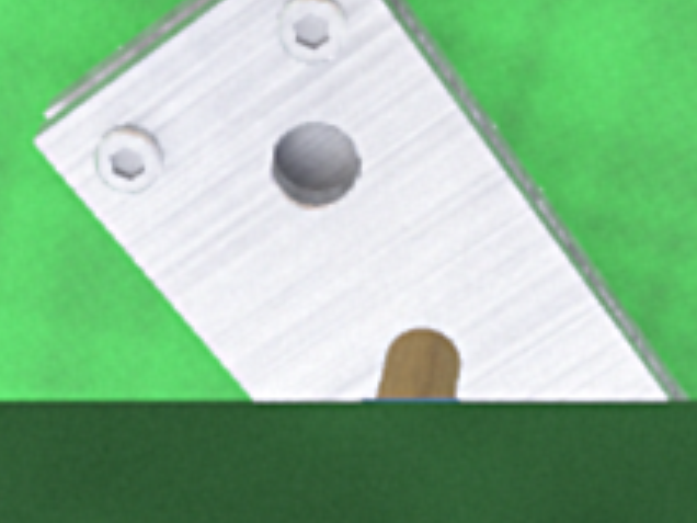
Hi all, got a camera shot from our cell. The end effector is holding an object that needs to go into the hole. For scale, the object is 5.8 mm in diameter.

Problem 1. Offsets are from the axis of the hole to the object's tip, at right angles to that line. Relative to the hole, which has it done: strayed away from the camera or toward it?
away
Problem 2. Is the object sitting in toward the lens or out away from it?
out
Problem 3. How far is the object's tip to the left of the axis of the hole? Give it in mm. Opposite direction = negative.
-9
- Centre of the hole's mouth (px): x=315, y=166
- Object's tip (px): x=423, y=362
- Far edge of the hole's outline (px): x=315, y=207
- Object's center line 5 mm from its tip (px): x=416, y=393
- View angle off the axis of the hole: 21°
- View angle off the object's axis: 28°
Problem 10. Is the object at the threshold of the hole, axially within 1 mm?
No
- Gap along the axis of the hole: 19 mm
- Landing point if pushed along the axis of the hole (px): x=417, y=258
